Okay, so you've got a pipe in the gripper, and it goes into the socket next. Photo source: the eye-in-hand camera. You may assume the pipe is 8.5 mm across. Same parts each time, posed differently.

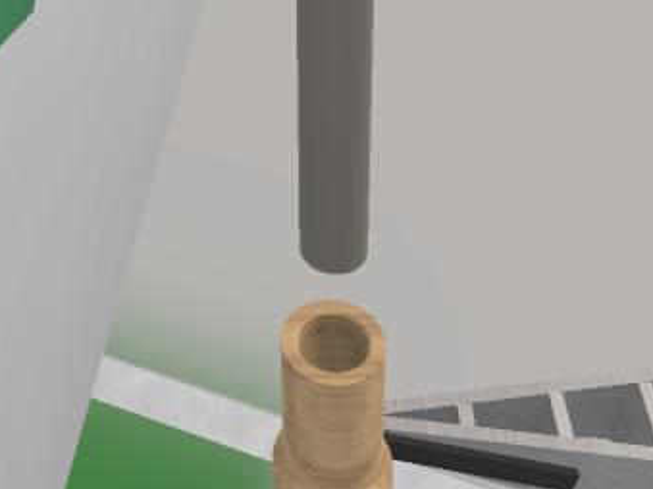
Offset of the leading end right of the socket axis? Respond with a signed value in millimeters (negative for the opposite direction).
0.0

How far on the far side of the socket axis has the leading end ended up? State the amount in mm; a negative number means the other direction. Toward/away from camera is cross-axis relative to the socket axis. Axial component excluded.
0.0

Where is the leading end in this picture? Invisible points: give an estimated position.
[333, 248]

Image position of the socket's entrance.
[332, 341]

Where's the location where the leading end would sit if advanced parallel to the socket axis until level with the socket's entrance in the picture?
[332, 341]

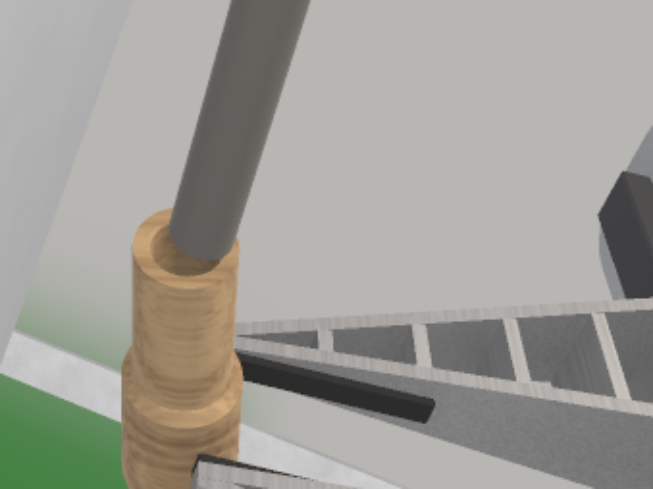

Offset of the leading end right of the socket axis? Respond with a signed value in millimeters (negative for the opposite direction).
1.9

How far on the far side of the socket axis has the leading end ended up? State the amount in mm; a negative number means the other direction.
-0.2

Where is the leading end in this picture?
[201, 233]

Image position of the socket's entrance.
[185, 246]

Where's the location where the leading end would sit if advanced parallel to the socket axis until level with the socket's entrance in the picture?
[200, 248]

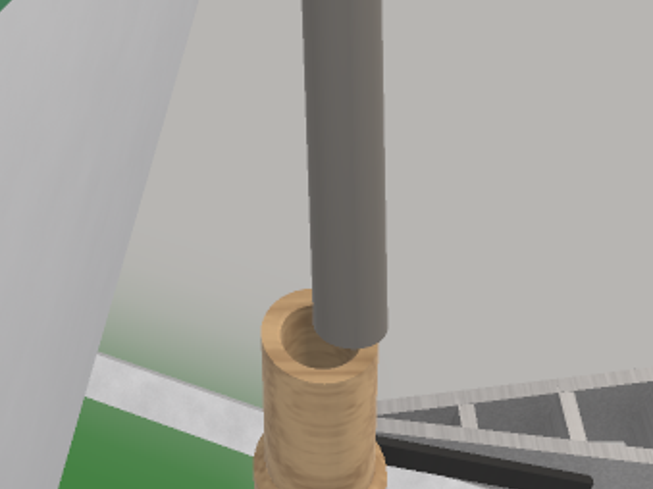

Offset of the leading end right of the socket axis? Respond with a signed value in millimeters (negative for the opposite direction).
3.5

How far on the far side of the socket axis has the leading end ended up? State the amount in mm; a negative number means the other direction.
-0.7

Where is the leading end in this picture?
[350, 324]

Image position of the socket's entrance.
[319, 334]

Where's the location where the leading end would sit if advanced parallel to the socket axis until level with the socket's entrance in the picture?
[350, 341]

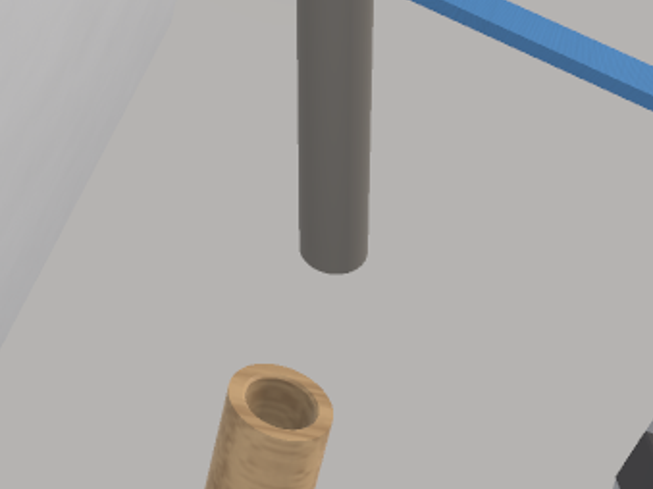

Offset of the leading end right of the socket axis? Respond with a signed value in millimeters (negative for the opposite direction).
1.8

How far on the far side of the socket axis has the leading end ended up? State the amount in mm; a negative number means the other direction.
3.2

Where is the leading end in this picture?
[333, 248]

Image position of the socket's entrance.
[280, 400]

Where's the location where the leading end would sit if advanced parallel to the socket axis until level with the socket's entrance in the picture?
[298, 389]
